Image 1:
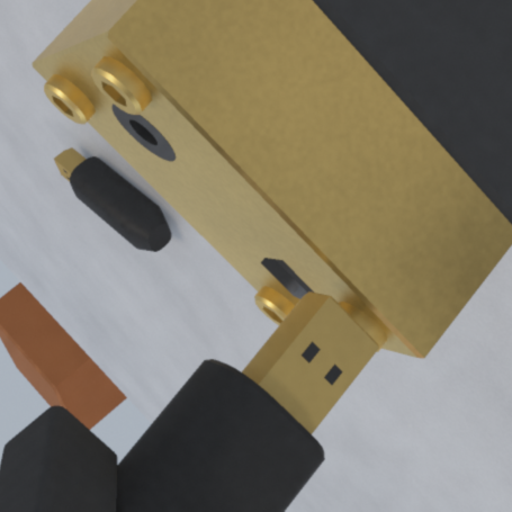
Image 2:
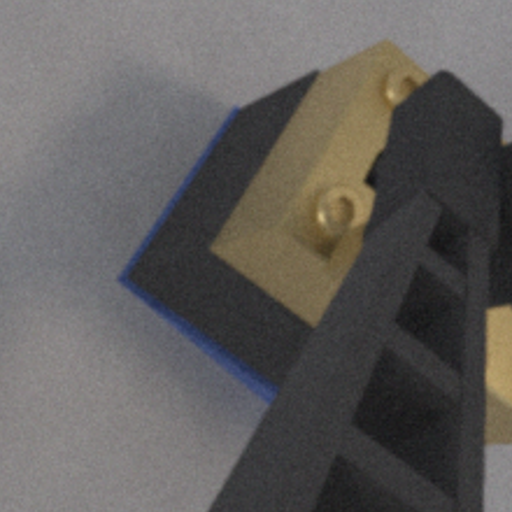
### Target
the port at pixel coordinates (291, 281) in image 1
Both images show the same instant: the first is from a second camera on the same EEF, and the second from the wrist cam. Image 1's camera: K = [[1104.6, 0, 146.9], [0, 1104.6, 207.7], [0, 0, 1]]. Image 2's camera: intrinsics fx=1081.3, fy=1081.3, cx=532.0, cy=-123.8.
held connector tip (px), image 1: [338, 316]
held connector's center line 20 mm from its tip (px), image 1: [217, 466]
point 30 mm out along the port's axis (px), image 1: [124, 485]
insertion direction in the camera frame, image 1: [0.64, -0.73, 0.22]
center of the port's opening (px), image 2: [398, 176]
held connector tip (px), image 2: [360, 264]
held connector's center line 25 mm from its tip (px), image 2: [489, 230]
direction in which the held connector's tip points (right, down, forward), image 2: [-0.64, 0.38, 0.66]
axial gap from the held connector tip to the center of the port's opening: 2.9 mm
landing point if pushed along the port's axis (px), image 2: [348, 267]
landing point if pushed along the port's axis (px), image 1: [354, 295]
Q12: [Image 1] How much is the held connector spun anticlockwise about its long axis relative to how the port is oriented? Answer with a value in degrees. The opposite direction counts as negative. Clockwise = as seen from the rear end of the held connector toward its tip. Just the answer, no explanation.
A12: -1
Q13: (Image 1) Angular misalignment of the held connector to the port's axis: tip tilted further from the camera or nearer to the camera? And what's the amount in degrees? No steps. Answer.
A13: 0 deg
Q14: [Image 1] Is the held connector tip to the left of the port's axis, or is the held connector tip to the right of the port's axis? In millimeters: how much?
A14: right, 6.3 mm
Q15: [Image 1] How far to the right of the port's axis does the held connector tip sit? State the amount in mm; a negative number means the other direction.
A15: 6.3
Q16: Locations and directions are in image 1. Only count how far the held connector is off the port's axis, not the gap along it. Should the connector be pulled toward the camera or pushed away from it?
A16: pushed
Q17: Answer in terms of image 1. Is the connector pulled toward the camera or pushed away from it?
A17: pulled
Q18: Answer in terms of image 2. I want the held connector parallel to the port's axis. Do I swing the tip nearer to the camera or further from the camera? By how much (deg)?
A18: 0 deg
